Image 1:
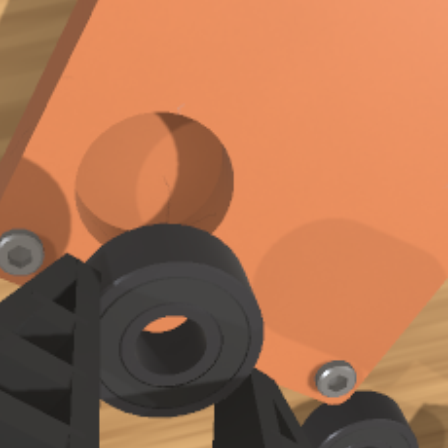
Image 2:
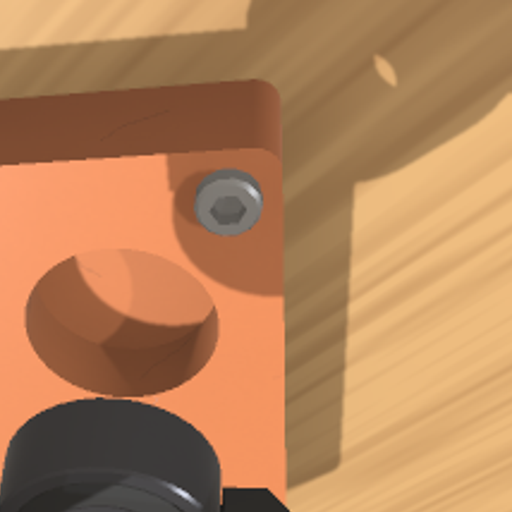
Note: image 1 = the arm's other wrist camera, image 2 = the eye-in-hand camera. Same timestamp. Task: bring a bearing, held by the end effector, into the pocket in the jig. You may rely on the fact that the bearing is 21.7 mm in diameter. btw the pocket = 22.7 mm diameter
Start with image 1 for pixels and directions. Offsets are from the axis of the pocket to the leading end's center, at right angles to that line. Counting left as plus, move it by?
-3.4 mm
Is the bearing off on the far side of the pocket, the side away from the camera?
Yes
